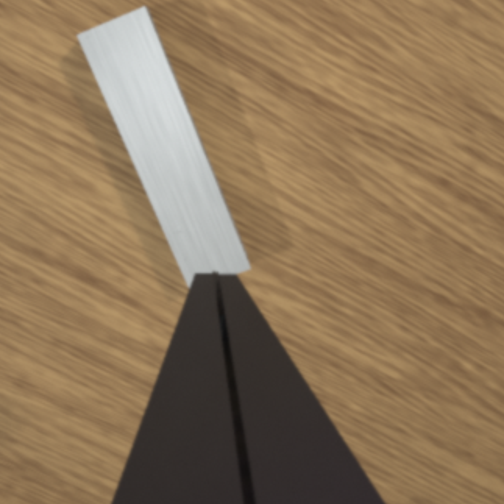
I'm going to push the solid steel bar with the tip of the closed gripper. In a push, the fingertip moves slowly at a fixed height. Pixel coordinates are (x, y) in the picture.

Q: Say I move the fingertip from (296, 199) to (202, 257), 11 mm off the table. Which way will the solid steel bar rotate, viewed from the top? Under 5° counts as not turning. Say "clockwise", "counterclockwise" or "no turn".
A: clockwise
